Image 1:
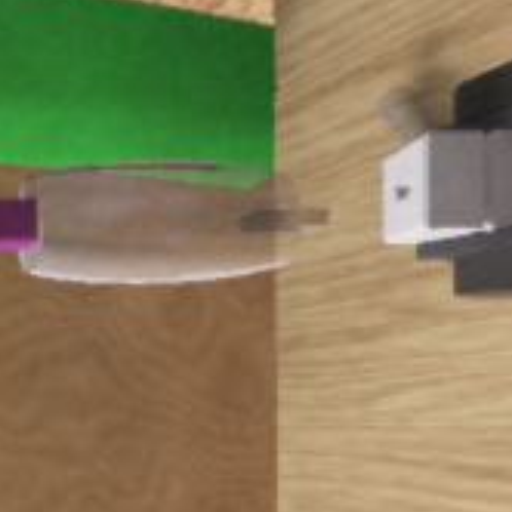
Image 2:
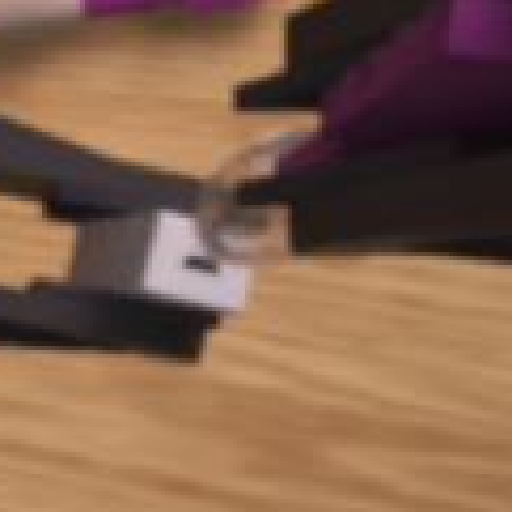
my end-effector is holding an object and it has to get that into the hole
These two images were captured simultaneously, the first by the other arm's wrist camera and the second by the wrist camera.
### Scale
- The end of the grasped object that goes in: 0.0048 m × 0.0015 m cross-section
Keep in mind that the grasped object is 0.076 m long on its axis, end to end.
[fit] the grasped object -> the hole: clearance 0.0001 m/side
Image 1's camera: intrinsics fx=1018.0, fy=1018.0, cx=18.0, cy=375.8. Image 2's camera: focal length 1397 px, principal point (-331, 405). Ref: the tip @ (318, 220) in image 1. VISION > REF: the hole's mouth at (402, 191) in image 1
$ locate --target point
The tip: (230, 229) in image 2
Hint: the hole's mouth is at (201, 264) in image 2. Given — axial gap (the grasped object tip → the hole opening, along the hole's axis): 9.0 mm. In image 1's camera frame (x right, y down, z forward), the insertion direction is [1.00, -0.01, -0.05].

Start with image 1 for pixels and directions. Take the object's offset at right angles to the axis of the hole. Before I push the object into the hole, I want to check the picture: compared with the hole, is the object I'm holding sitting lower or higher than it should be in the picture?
lower

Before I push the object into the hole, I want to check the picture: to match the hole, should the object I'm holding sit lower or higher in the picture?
higher

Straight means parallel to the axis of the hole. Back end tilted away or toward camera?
toward

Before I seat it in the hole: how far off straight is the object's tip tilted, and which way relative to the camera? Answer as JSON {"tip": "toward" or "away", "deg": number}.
{"tip": "away", "deg": 16.9}

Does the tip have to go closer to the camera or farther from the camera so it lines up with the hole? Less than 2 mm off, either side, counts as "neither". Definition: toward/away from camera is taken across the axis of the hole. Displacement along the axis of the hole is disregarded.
farther
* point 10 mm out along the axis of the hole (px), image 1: (302, 193)
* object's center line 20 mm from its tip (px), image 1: (129, 223)
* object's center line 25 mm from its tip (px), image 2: (294, 190)
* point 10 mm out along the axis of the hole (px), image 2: (247, 262)
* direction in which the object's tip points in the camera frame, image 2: [0.16, 0.02, 0.99]
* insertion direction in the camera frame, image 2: [-0.12, -0.08, 0.99]
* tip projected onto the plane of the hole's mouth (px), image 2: (190, 232)
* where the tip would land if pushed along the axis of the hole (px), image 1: (410, 219)

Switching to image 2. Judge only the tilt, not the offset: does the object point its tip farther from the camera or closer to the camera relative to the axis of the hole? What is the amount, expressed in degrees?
15.6° farther

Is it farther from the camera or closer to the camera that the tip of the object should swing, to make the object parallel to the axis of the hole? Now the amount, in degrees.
15.6° closer
